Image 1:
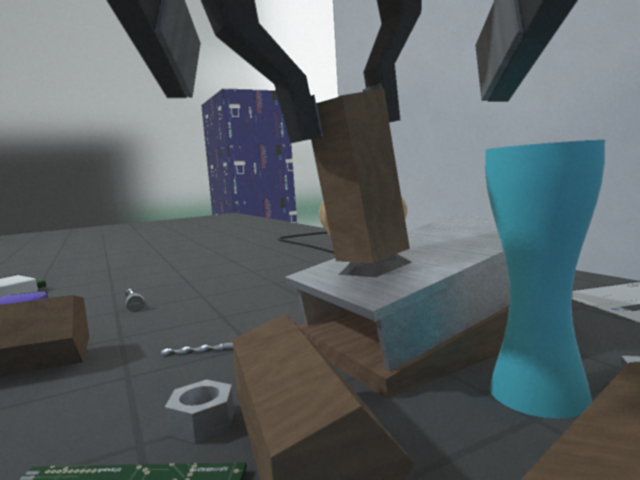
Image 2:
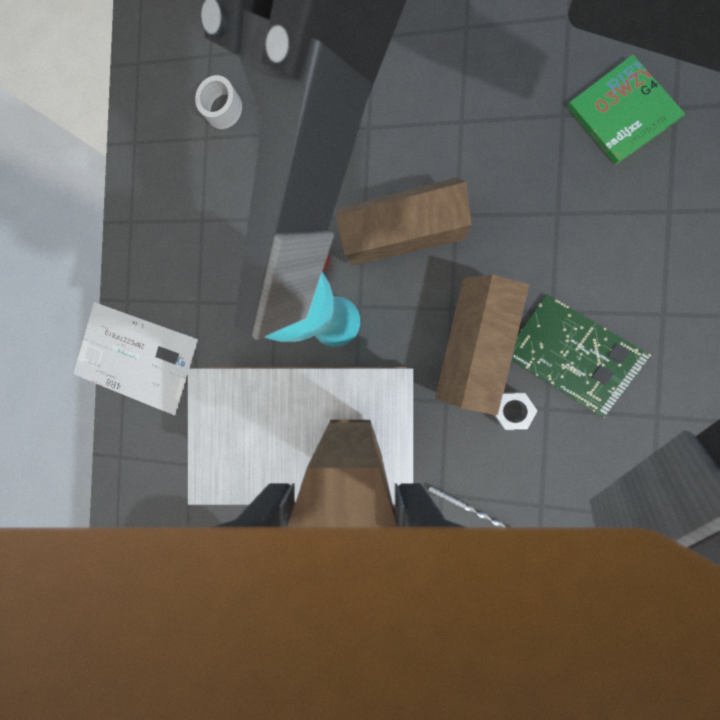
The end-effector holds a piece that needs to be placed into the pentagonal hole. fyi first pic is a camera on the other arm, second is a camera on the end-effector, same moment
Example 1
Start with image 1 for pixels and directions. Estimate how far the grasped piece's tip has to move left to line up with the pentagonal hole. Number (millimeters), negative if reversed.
0.0

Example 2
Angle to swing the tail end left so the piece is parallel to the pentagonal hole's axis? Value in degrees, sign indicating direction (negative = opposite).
0

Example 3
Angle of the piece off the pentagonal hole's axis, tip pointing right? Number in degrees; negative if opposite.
0
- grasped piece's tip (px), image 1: (372, 251)
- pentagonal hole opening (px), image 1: (374, 264)
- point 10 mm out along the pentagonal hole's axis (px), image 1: (370, 243)
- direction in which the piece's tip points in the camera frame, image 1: [0.20, 0.95, 0.23]
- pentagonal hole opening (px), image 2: (350, 447)
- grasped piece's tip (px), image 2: (349, 450)
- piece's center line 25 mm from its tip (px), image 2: (347, 468)
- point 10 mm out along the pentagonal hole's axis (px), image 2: (349, 453)
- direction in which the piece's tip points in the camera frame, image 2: [0.00, 0.00, 1.00]
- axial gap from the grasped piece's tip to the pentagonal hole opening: 6.2 mm
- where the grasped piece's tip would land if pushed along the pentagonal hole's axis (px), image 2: (350, 447)
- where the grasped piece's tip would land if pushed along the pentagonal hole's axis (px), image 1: (374, 264)
